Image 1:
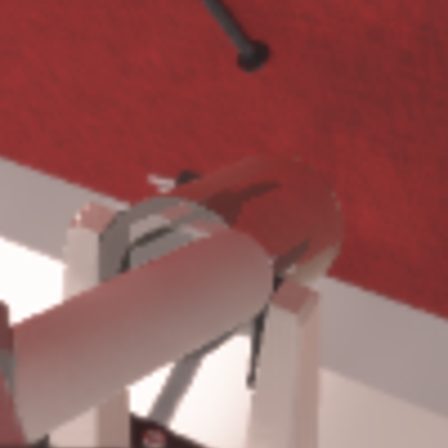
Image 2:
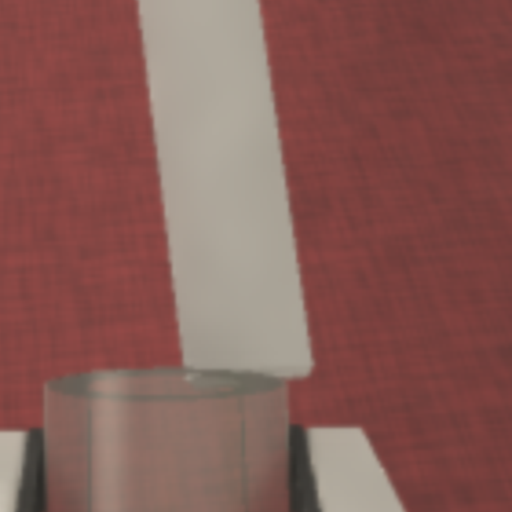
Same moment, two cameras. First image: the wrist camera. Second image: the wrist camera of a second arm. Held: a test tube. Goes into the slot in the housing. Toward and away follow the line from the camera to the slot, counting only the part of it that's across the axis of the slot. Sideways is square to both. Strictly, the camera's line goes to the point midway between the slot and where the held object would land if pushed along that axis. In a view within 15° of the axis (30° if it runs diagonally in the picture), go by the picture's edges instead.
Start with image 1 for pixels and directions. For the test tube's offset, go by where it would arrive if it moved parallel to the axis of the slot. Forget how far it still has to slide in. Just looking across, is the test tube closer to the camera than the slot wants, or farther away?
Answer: closer
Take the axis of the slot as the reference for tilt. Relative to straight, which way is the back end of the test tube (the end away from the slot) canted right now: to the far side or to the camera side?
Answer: Far side
